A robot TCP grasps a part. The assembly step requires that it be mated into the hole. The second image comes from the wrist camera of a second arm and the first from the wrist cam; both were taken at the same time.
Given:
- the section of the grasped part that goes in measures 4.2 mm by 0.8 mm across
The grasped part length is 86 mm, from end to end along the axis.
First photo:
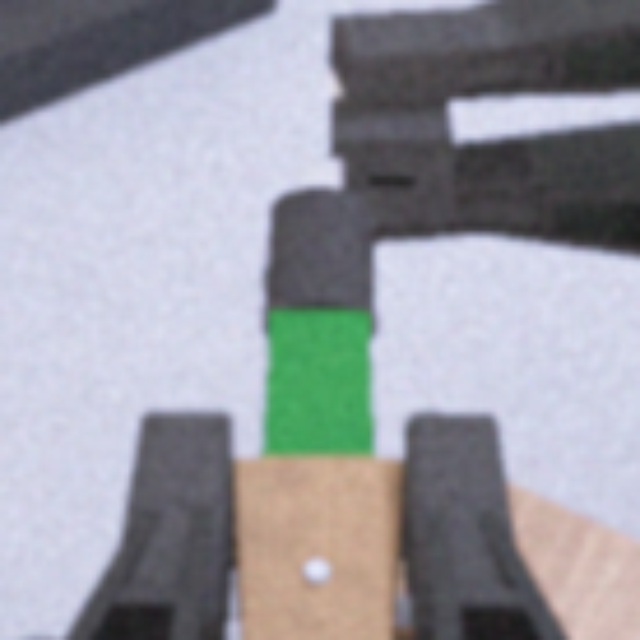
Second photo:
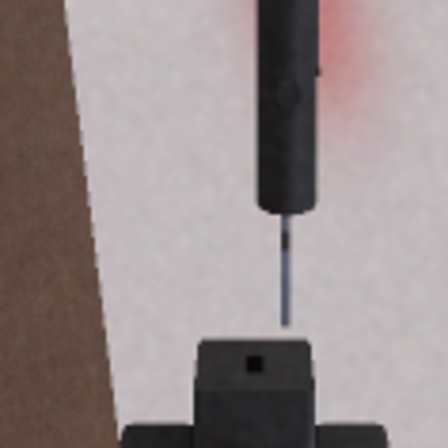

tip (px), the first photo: (321, 163)
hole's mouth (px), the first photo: (392, 182)
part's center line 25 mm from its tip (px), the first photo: (320, 277)
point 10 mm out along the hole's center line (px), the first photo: (395, 224)
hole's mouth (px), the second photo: (254, 363)
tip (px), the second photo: (285, 319)
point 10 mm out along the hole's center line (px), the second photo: (254, 250)
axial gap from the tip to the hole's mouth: 1.5 mm
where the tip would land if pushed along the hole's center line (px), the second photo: (285, 335)
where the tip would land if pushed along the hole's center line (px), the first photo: (321, 157)
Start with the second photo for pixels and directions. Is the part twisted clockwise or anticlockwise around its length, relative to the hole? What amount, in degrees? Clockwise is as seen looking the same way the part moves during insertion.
Unclear from this view: somewhere between 22 degrees clockwise and 6 degrees anticlockwise. I'd look again from closer, or from another side.
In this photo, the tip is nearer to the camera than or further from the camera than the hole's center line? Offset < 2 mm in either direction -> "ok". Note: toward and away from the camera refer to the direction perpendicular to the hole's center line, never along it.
further
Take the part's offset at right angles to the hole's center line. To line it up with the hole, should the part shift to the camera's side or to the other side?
the camera's side
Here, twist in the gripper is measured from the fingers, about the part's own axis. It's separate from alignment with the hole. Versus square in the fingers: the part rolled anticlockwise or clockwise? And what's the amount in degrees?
Can't tell exactly from this view: somewhere between 7 degrees clockwise and 21 degrees anticlockwise. I'd look again from closer, or from another side.
